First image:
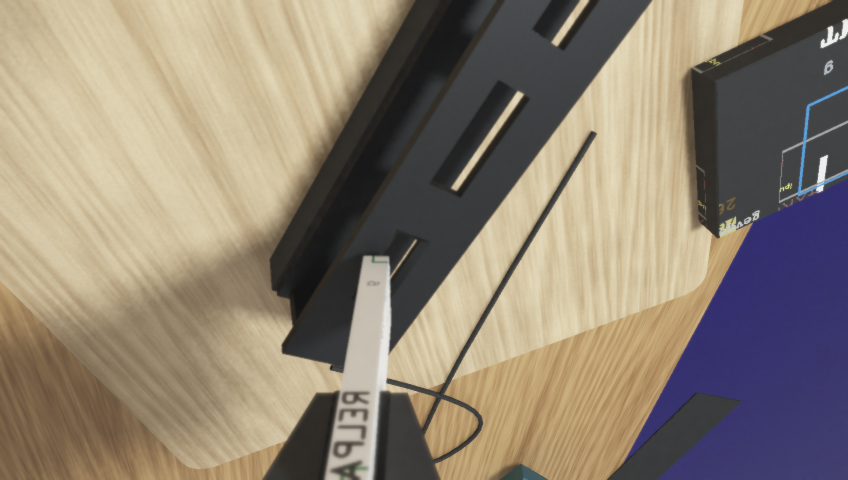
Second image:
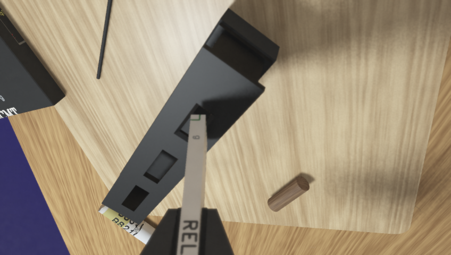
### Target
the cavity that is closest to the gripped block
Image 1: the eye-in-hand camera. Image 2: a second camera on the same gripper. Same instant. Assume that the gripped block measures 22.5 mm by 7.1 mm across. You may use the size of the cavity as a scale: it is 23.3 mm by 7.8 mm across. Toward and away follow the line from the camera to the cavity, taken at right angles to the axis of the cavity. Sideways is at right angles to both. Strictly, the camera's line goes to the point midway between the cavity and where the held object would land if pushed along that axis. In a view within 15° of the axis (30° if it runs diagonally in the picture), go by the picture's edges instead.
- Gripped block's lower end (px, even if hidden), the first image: (377,288)
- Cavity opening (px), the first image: (390,270)
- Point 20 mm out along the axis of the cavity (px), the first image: (405,317)
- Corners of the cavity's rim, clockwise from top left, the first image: (399,236), (421,245), (382,301), (360,295)
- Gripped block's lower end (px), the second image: (199,128)
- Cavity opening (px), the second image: (193,125)
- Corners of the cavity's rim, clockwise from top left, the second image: (197,107), (210,116), (190,141), (178,133)
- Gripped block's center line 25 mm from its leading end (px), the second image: (196,169)
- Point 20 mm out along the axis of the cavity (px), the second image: (180,150)
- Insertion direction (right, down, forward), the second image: [0.24, -0.61, 0.75]
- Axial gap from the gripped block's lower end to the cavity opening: 0.45 cm
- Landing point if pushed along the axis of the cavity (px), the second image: (202,123)
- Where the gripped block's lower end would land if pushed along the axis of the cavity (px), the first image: (374,278)
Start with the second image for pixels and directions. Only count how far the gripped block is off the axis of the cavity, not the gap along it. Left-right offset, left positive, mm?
-3.5 mm
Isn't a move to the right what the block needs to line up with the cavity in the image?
No
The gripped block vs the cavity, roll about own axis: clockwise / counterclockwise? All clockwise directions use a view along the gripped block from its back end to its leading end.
Counterclockwise
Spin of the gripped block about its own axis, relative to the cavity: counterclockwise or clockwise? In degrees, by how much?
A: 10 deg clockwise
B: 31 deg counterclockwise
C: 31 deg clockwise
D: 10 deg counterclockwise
B
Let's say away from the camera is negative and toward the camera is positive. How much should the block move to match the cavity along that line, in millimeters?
-3.8 mm
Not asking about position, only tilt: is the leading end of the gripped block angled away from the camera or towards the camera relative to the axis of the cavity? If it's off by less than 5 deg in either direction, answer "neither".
neither
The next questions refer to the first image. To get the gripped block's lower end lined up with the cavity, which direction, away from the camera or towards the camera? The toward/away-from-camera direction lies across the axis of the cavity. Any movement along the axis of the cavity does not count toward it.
Towards
